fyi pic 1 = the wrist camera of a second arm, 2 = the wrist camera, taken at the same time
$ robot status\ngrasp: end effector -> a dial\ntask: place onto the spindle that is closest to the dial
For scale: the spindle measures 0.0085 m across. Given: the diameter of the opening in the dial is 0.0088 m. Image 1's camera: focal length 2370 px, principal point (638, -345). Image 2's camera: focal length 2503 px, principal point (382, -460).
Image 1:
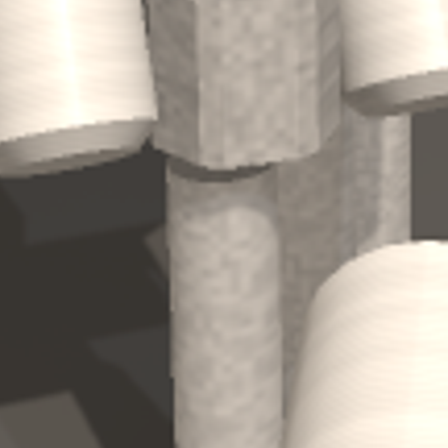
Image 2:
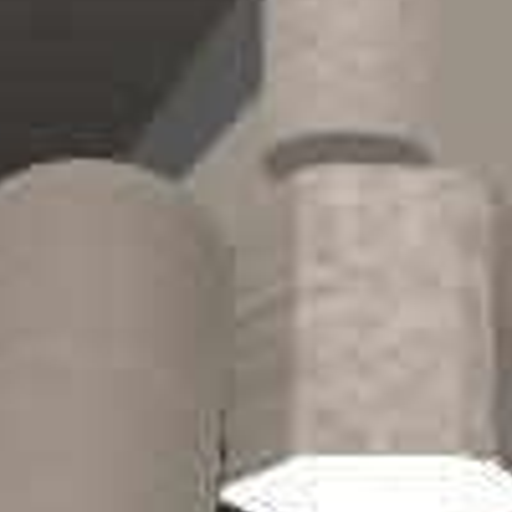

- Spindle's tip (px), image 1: (222, 159)
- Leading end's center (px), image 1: (246, 132)
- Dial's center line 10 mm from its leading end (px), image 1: (243, 9)
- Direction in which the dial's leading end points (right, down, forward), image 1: [-0.01, 0.98, 0.21]
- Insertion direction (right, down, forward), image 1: [-0.01, 0.98, 0.21]
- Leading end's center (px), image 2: (382, 212)
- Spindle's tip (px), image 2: (346, 164)
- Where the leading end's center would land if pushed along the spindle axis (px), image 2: (382, 169)
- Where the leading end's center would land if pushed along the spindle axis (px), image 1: (246, 159)

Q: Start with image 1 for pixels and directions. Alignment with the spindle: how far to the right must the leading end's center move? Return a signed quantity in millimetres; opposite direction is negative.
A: -1.9

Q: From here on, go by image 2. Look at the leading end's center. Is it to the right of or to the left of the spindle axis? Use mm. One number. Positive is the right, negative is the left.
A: 1.8
